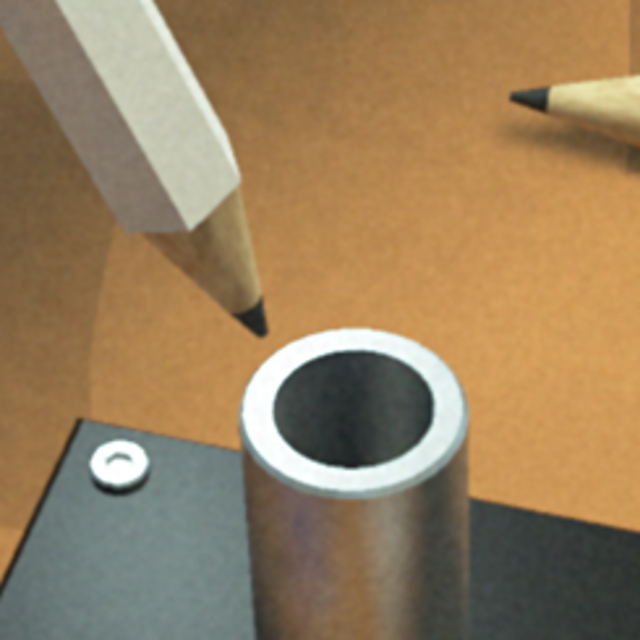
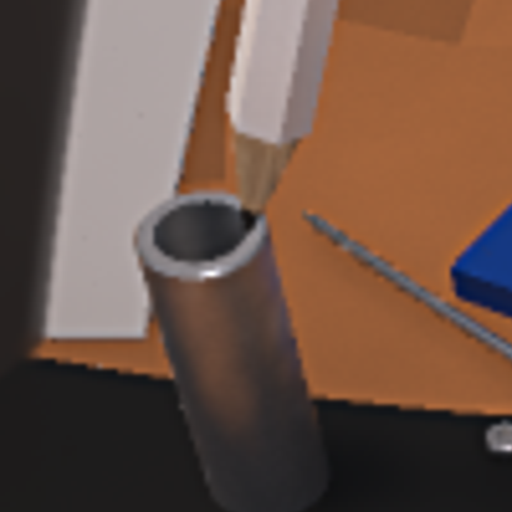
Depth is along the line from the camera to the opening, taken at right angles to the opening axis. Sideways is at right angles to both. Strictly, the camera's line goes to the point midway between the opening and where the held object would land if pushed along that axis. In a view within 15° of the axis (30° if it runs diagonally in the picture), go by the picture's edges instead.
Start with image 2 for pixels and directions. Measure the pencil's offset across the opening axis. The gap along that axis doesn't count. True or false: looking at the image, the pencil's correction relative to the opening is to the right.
False

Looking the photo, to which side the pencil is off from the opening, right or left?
Right

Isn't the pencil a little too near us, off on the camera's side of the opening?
Yes

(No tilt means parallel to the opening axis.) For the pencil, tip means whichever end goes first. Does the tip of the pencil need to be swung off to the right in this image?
Yes.
